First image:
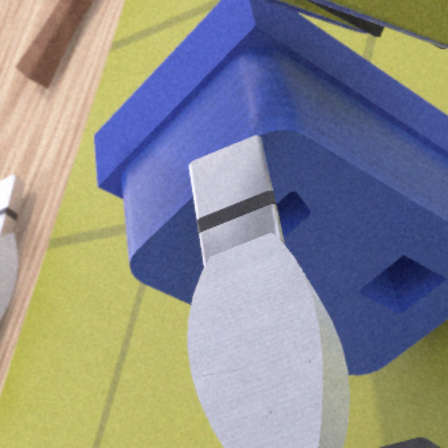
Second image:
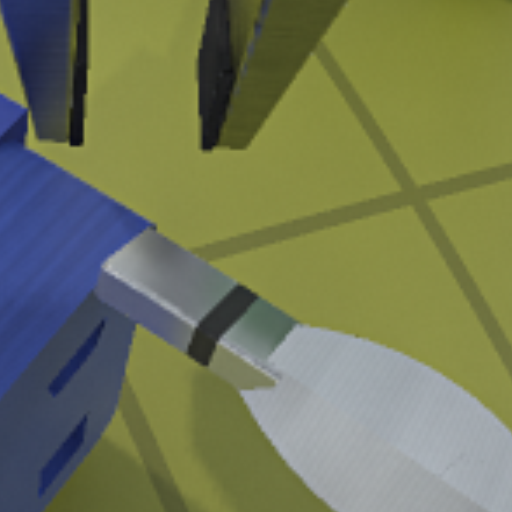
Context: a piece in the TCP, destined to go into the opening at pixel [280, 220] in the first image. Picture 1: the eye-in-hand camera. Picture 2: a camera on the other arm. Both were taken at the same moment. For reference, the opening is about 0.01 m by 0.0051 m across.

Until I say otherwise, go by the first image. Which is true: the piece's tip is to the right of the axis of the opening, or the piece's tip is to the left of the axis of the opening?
left
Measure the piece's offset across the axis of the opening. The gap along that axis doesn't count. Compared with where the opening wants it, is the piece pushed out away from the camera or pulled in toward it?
Pulled in
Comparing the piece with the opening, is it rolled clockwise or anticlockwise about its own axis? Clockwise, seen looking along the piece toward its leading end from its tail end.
clockwise
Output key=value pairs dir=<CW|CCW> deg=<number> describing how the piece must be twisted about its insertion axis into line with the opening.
dir=CCW deg=26
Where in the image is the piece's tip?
(230, 160)
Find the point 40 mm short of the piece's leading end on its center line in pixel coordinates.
(281, 429)
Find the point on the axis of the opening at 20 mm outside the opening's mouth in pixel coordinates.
(306, 339)
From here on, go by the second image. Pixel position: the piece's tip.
(118, 263)
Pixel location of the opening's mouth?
(76, 361)
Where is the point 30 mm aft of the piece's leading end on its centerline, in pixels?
(401, 449)
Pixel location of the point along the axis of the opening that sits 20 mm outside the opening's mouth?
(247, 476)
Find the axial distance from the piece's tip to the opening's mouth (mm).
0.3 mm
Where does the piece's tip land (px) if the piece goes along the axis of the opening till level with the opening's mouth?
(115, 261)
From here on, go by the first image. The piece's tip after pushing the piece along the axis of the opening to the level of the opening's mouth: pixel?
(230, 158)
